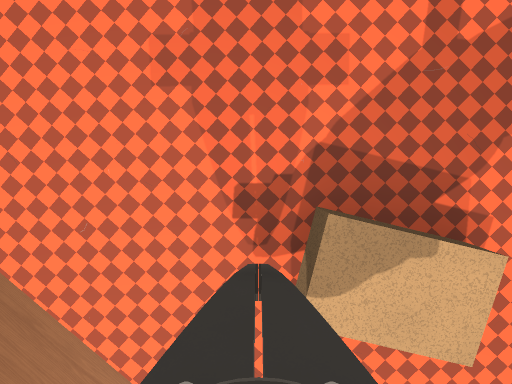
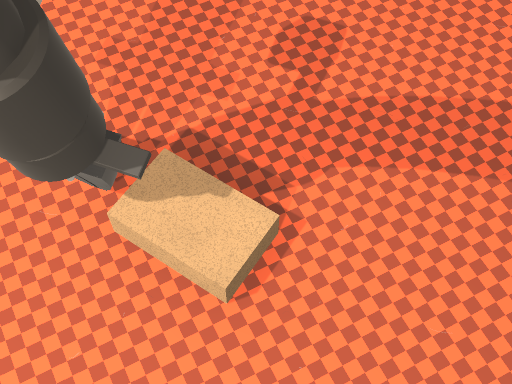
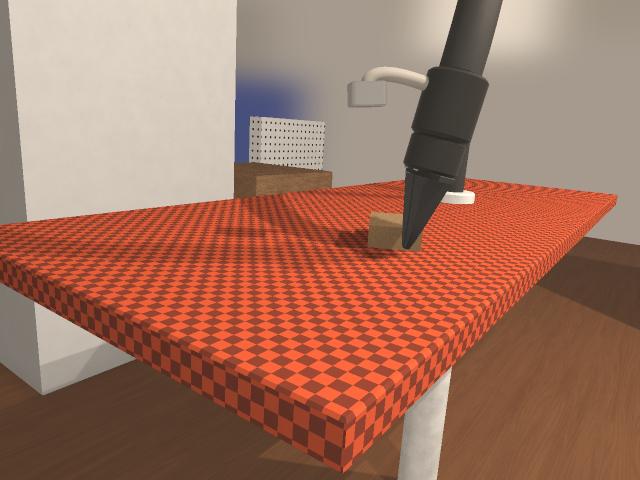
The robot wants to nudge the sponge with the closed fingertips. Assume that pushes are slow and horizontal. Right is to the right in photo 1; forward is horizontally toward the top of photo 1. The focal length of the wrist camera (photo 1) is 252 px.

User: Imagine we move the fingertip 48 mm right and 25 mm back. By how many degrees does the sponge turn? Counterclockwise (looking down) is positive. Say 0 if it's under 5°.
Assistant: 27

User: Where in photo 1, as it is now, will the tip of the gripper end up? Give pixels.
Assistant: (341, 308)

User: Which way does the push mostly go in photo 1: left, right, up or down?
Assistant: right

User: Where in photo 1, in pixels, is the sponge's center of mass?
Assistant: (388, 281)
